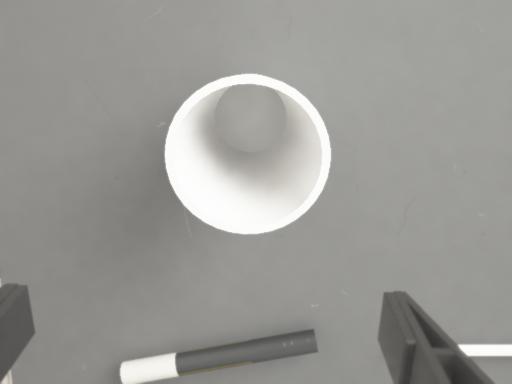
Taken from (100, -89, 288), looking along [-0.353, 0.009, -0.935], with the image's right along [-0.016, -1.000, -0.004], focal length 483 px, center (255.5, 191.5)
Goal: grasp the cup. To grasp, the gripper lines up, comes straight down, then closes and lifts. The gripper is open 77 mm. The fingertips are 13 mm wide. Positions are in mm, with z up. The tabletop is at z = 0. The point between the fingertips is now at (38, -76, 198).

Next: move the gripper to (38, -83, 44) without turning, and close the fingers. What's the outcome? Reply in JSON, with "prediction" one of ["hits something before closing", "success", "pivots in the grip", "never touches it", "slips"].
{"prediction": "success"}

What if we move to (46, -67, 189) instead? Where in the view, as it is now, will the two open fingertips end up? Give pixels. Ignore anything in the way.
(3, 257) and (333, 263)

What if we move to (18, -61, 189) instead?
(2, 354) and (306, 360)

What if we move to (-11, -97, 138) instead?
(181, 325) and (388, 329)

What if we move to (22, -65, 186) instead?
(18, 334) and (320, 340)

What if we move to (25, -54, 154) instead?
(29, 263) and (273, 268)

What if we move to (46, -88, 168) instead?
(116, 218) and (398, 223)
